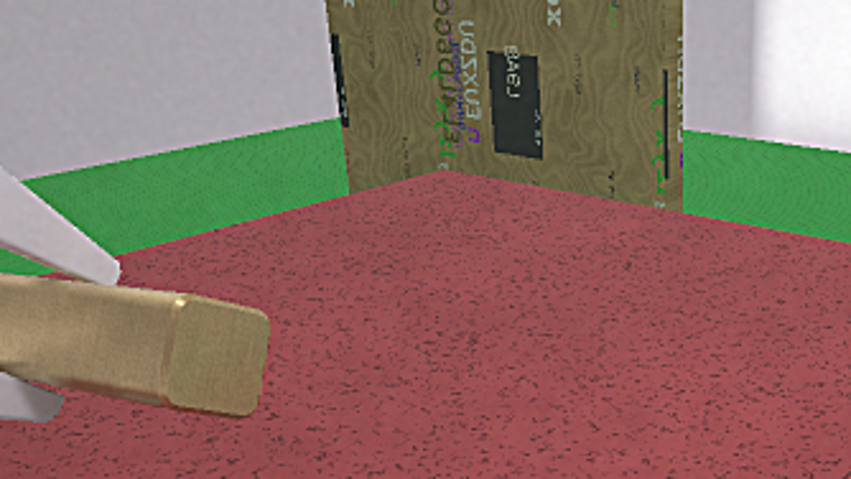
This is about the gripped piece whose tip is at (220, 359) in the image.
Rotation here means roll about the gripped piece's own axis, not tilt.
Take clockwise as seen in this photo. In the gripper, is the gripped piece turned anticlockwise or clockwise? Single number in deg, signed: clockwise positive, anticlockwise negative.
-14
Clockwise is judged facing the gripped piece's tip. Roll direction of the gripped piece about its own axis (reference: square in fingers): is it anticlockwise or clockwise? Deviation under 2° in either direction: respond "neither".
anticlockwise
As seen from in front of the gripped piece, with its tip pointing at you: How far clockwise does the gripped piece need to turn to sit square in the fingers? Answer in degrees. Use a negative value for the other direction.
14
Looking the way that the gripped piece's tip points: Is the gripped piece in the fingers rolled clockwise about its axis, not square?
yes
